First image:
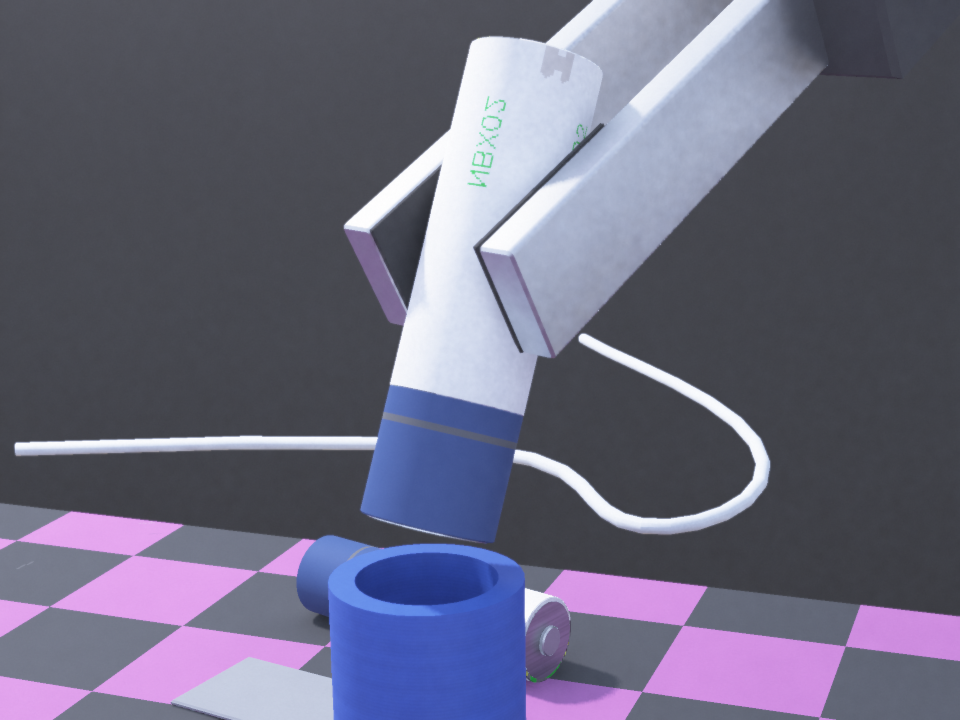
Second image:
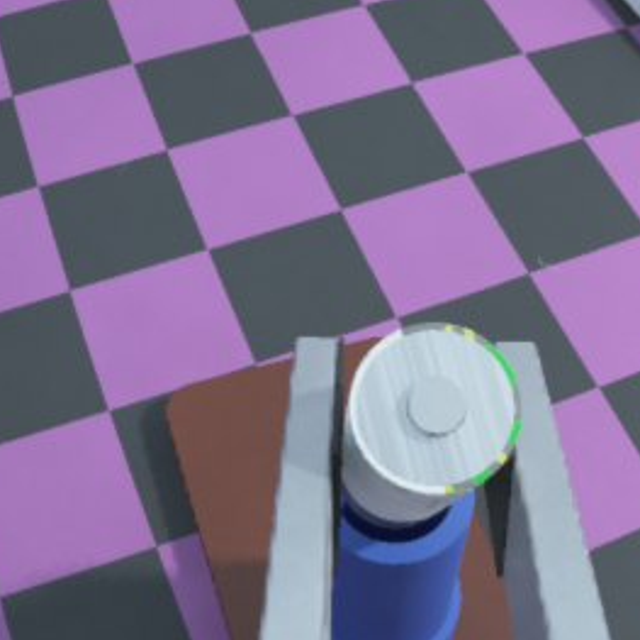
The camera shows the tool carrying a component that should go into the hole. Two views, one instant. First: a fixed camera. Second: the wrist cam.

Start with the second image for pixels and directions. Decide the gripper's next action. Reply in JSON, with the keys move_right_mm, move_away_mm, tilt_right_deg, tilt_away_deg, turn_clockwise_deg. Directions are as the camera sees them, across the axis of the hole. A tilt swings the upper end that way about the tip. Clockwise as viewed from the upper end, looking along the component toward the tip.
{"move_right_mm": 0.1, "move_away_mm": 0.2, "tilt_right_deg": -3, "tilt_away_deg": 22, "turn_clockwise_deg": 0}
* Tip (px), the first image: (426, 528)
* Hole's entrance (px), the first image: (426, 577)
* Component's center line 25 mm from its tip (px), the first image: (469, 345)
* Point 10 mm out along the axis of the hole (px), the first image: (424, 506)
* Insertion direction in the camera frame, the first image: [0.02, 0.97, 0.23]
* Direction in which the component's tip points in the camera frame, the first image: [-0.23, 0.97, -0.05]
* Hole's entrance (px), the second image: (393, 489)
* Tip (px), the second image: (395, 470)
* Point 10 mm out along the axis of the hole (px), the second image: (396, 460)
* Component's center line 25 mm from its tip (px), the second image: (407, 451)
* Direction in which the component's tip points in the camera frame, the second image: [-0.11, 0.32, 0.94]
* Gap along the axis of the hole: 7 mm
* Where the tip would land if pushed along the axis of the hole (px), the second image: (393, 490)
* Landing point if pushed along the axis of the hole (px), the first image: (428, 577)
